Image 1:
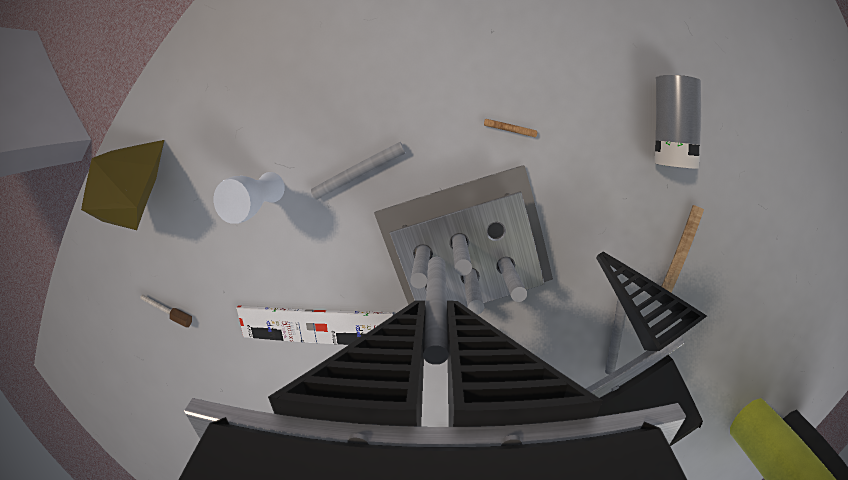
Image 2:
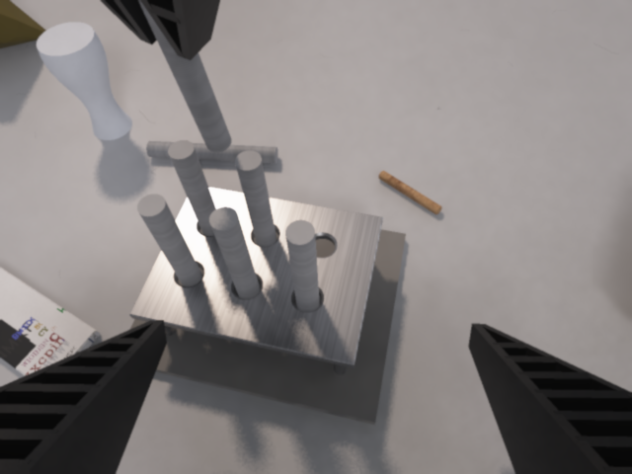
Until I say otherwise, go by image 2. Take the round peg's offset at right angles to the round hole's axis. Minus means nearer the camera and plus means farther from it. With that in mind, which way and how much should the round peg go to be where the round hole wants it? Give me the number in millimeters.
-19.2 mm
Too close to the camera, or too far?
Too far.
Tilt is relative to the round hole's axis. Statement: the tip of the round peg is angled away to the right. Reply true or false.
true
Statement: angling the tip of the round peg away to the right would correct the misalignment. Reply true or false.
false
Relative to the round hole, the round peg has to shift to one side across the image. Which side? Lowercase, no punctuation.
right
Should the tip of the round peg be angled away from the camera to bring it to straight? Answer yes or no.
no
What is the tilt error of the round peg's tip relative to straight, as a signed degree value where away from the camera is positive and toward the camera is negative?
+5°
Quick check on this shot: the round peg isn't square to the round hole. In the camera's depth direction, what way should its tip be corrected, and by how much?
Toward the camera, 5°
